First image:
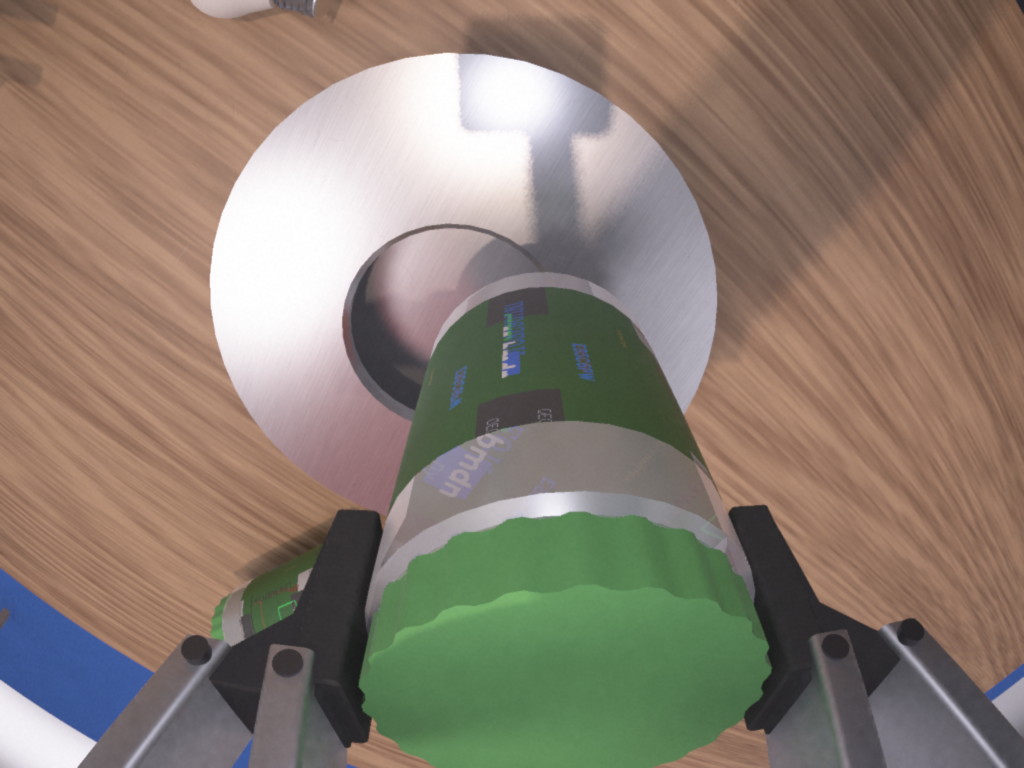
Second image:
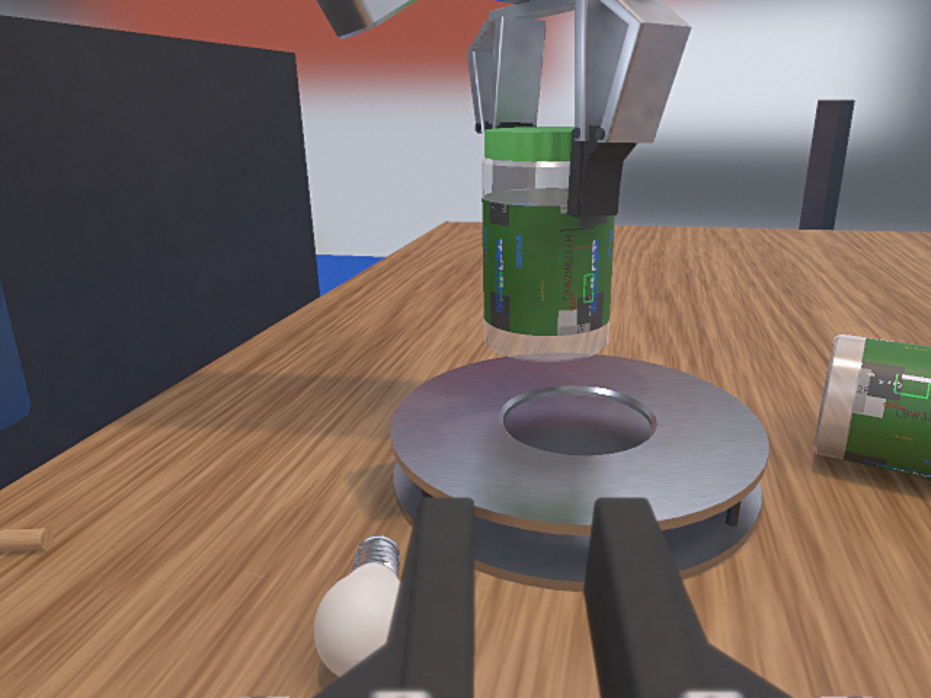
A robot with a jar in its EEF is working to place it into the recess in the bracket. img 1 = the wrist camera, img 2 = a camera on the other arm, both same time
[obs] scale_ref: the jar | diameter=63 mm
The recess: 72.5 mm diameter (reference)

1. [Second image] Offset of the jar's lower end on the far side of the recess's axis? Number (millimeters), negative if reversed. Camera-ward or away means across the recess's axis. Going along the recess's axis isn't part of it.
22.8
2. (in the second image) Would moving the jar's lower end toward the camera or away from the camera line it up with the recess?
toward
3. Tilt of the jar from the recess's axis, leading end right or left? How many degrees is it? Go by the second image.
0 degrees
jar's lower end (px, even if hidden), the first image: (540, 375)
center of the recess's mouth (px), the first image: (452, 335)
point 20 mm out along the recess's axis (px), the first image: (446, 362)
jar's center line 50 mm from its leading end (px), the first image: (550, 488)
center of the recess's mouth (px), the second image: (576, 416)
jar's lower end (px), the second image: (545, 340)
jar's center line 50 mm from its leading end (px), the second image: (547, 243)
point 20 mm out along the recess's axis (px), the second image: (578, 379)
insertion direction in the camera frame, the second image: [0.02, 0.94, 0.34]
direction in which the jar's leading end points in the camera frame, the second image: [0.02, 0.94, 0.34]
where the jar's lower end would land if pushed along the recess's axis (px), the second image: (544, 396)
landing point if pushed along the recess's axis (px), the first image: (536, 331)
